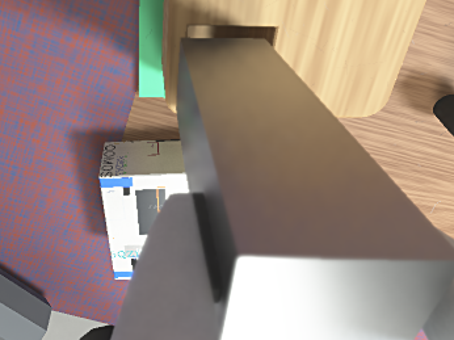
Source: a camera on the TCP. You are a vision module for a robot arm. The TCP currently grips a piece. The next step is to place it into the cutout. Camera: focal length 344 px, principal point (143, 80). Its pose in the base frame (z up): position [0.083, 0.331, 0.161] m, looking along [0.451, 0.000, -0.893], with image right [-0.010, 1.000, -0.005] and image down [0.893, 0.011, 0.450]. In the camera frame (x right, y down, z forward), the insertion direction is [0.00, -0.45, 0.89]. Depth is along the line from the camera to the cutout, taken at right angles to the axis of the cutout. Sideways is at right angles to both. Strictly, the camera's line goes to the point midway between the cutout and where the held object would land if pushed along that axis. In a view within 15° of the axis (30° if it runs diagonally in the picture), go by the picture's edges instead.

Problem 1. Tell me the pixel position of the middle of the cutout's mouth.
(227, 67)
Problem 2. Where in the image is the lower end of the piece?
(218, 76)
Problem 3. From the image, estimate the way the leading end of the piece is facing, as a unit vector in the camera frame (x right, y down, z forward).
[0.00, -0.45, 0.89]
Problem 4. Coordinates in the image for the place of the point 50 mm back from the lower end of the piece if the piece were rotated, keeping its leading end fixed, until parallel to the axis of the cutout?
(254, 161)
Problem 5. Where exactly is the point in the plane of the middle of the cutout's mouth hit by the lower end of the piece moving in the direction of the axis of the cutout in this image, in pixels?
(217, 74)
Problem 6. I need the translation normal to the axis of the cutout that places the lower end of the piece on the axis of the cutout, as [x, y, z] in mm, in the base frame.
[-3.1, 3.6, 0.0]
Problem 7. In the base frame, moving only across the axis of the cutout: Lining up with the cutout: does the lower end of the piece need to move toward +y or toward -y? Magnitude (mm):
+y, 3.6 mm
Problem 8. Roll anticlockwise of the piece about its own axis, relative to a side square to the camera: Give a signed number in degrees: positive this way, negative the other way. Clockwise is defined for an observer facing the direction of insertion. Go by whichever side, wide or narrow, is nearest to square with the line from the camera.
-26.3
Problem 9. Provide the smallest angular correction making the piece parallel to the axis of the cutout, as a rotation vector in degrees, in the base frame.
[0, 0, 0]
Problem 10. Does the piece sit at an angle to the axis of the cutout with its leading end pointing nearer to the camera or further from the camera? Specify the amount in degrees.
nearer, 0.1 degrees
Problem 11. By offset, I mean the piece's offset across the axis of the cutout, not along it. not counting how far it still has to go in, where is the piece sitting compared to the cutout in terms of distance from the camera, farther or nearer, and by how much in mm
farther, 1.0 mm
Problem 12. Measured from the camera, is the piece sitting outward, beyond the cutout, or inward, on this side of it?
Outward
